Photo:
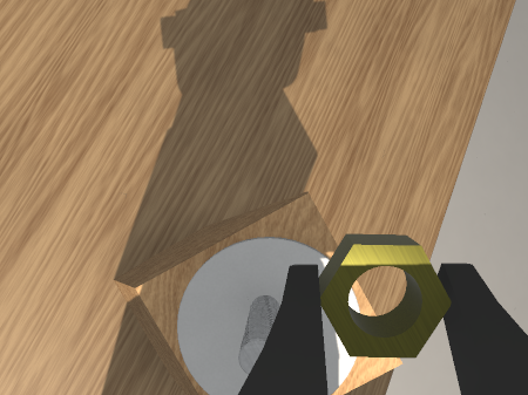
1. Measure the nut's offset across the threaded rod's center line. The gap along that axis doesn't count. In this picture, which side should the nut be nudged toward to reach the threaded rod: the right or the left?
It should be nudged toward the left.
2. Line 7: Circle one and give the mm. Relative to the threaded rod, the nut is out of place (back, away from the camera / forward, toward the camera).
Forward, toward the camera, 28.4 mm
